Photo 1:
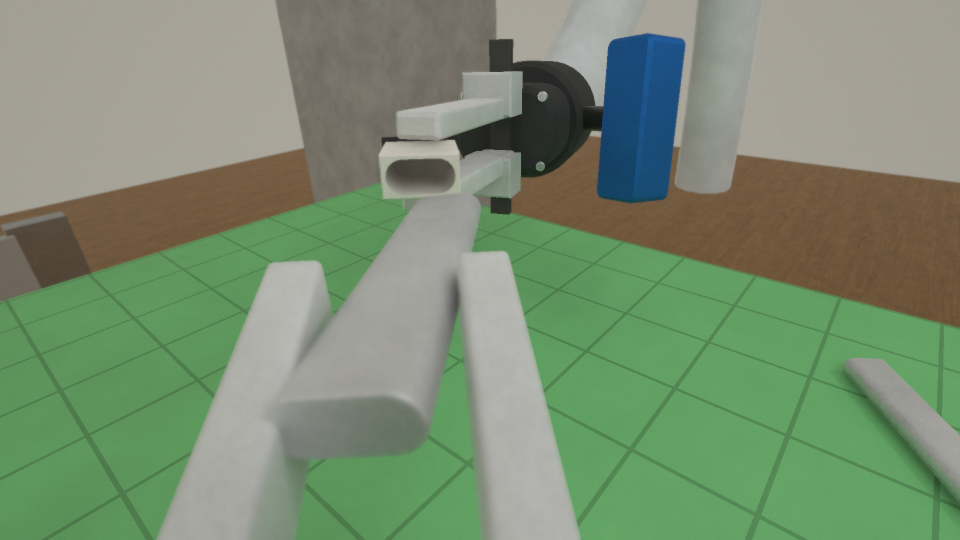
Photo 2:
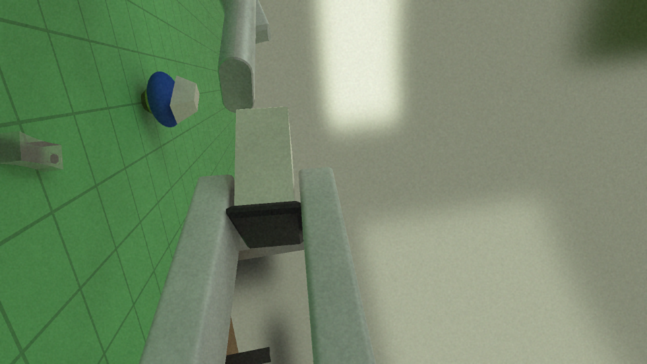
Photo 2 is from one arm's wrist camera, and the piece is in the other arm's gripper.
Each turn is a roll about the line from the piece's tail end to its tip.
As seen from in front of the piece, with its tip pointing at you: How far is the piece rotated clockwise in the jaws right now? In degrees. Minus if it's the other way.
+6

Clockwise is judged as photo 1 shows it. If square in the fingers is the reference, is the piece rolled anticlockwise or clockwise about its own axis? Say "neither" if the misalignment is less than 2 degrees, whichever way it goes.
anticlockwise
